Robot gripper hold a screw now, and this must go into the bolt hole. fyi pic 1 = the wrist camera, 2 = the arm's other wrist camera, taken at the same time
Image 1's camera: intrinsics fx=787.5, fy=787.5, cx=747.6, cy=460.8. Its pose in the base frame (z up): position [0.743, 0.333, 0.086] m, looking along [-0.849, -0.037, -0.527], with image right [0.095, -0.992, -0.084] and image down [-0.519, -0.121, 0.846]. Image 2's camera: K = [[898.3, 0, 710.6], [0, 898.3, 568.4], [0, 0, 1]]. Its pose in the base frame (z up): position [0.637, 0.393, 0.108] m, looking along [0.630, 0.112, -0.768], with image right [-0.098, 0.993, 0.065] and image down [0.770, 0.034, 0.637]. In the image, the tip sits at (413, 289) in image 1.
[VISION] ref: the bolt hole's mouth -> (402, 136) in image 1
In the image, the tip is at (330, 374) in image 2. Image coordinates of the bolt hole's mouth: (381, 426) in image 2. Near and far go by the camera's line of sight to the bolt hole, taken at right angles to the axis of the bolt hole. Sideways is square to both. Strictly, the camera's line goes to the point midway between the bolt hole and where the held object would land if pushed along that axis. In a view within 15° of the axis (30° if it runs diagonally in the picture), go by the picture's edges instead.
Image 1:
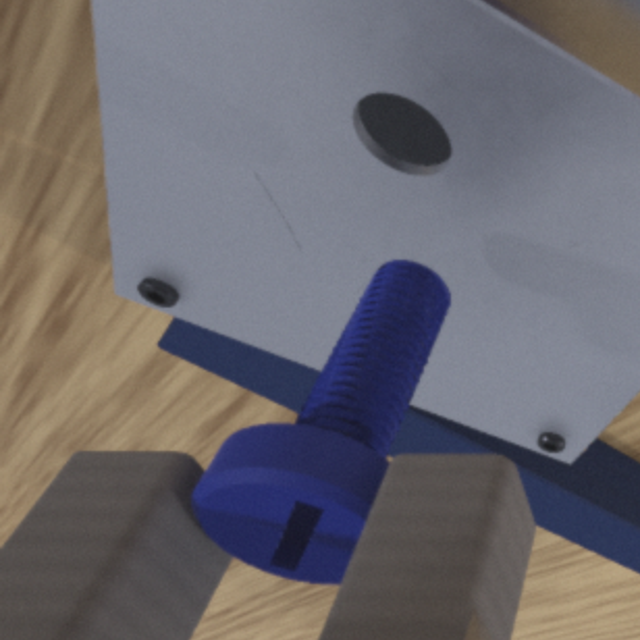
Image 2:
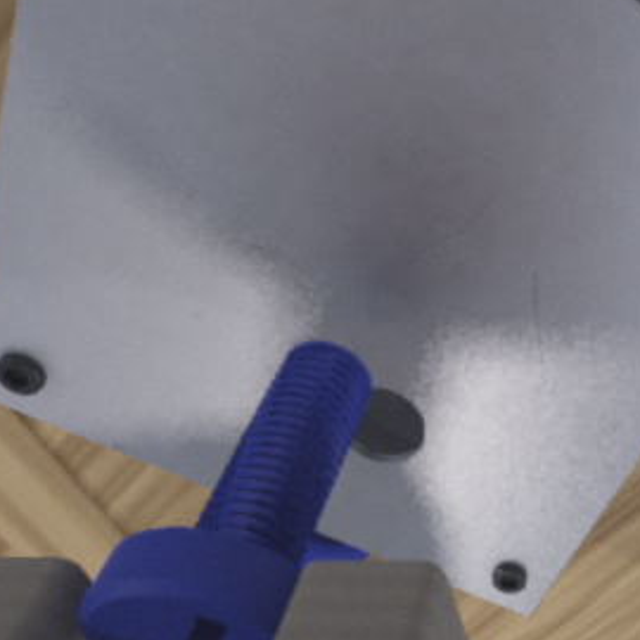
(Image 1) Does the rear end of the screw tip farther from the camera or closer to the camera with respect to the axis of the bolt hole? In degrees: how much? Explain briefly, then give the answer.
If it were straight, the screw would be seen about 52° from end-on
It's seen about 42° from end-on
Its rear end leans 52 - 42 = 10° closer to the camera, so its tip points farther from the camera
Answer: 10° closer
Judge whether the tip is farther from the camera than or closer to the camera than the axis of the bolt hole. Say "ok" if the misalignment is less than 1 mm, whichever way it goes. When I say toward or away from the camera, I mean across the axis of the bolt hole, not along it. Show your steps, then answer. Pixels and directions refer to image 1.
Image 1: tip at (413, 289), bolt hole at (402, 136)
Image 2: tip at (330, 374), bolt hole at (381, 426)
Let g be the gap along the axis, d the offset away from image 1's camera, and s the offset to the right in image 1
s ≈ 6.6 mm
In image 1 it looks 13.1 mm out along the axis: 0.7 g + 0.72 d - 0.04 s = 13.1
In image 2 it looks -2.6 mm out along the axis: 0.56 g - 0.83 d - 0.07 s = -2.6
Solving: g = 9.7 mm, d = 9.1 mm
Answer: Farther
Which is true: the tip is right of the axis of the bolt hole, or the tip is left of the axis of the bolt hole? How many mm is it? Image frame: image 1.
6.6 mm right
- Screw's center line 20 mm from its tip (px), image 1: (348, 426)
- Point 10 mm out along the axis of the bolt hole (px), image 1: (369, 204)
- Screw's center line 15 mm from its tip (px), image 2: (276, 486)
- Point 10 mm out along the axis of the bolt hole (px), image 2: (359, 477)
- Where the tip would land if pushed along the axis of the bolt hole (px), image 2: (355, 328)
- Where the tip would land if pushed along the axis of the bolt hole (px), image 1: (440, 225)
